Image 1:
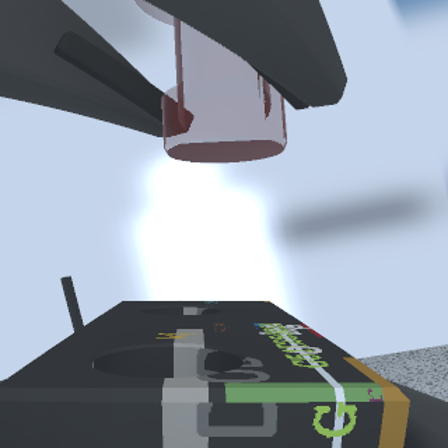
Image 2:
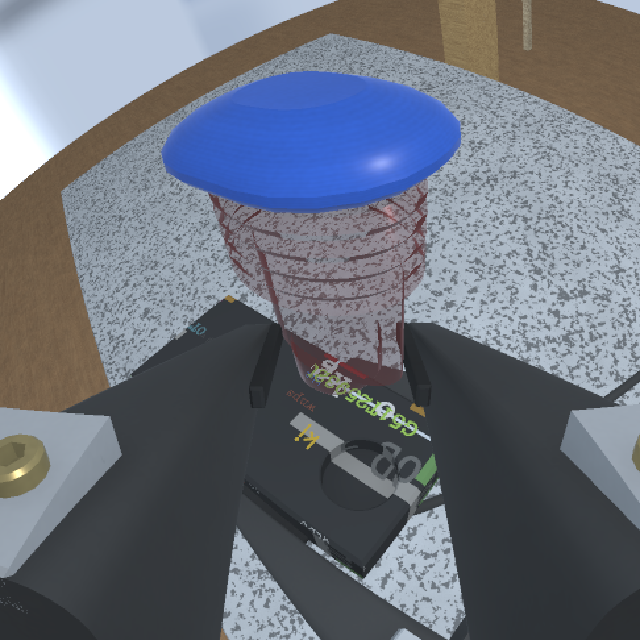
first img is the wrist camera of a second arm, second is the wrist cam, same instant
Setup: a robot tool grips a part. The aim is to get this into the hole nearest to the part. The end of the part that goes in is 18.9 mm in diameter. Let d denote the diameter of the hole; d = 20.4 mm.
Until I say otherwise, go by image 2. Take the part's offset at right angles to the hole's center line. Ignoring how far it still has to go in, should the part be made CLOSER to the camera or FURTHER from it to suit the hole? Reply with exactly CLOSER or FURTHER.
CLOSER
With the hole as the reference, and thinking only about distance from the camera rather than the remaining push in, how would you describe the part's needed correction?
Closer to the camera
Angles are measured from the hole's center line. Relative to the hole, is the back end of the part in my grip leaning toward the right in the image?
No
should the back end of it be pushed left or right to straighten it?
right
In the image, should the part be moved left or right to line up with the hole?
Right
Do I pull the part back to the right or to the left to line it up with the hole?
right
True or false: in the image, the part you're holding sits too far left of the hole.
True
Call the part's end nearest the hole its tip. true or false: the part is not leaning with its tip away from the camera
false
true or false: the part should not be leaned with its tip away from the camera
true
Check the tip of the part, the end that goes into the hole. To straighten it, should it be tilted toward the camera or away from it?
Toward the camera
